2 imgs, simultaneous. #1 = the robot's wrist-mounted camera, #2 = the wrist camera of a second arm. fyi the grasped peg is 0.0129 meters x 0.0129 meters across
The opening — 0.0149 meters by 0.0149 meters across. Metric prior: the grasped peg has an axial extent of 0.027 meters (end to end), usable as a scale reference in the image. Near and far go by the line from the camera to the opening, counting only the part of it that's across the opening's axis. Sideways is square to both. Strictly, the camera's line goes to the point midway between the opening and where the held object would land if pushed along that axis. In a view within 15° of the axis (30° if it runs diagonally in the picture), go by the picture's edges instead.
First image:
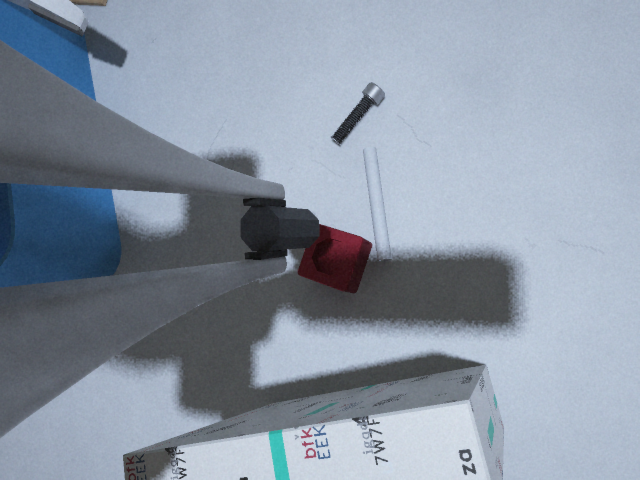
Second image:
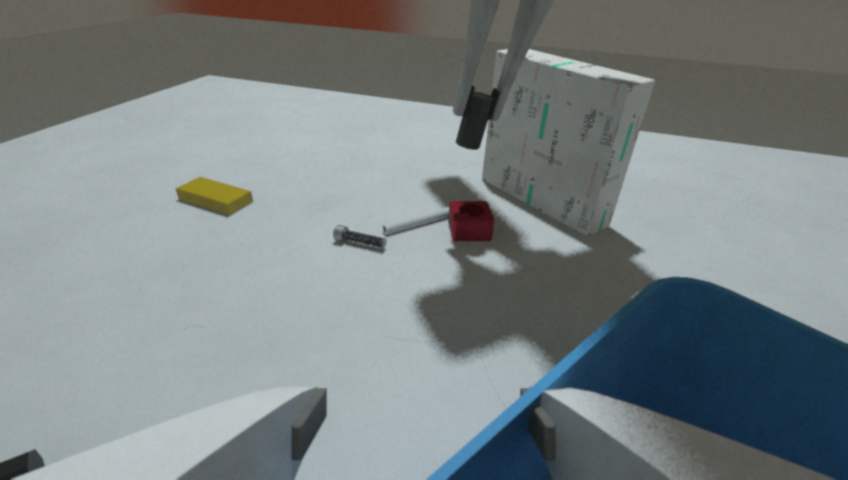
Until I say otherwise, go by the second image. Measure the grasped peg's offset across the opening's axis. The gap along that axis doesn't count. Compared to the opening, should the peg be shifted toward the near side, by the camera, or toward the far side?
Toward the near side, 1.9 mm.
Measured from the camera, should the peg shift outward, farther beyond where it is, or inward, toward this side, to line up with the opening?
Inward
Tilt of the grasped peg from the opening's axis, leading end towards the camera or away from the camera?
towards
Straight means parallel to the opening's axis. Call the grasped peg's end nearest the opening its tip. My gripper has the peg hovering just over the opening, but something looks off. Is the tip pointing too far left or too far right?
Too far left.
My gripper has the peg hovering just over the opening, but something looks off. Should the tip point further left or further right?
Further right.
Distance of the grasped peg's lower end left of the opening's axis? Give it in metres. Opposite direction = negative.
+0.0059
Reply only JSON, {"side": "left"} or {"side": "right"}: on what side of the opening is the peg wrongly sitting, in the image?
{"side": "left"}
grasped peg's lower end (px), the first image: (301, 228)
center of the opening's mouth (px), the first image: (329, 256)
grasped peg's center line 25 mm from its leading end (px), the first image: (263, 228)
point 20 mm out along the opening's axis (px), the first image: (310, 249)
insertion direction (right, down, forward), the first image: [0.37, 0.16, 0.91]
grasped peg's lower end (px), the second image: (467, 145)
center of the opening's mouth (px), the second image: (471, 210)
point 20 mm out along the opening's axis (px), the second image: (474, 179)
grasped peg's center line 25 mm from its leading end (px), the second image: (480, 99)
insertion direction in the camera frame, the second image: [-0.03, 0.83, 0.56]
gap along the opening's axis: 0.0390 m
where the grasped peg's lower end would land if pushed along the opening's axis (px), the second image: (461, 207)
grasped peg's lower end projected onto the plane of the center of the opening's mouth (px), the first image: (340, 246)
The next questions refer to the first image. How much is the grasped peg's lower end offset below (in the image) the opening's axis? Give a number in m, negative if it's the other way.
-0.0056
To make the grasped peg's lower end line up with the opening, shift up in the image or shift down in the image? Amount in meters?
down, 0.0056 m
